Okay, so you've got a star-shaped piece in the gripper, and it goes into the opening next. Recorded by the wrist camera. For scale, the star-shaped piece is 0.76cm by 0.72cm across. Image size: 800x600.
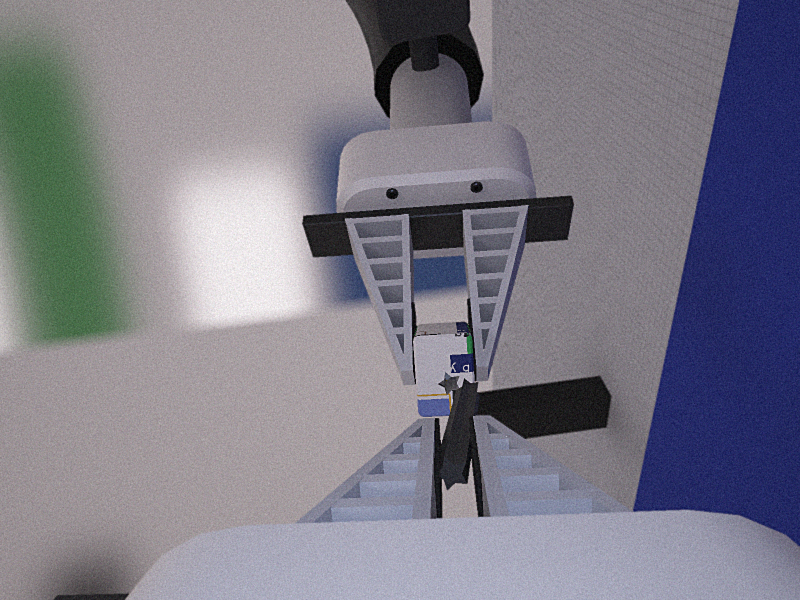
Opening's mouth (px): (449, 383)
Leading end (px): (468, 389)
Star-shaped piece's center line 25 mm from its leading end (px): (463, 414)
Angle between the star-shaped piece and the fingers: 7 degrees
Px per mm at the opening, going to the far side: 2.9
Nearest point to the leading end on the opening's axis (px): (450, 393)

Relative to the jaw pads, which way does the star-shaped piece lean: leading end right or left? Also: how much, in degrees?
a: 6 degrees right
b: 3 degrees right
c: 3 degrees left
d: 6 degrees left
a

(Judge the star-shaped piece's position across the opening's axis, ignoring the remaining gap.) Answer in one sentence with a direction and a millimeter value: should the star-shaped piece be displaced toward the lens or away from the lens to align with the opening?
It should be displaced 0.8 mm away from the lens.

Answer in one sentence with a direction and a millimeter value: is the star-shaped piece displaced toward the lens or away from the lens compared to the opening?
It is displaced 0.8 mm toward the lens.

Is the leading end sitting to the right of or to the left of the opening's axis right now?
Right

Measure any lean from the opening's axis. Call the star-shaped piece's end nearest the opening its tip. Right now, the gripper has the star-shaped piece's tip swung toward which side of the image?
Right
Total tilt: 6 degrees
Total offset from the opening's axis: 6.0 mm
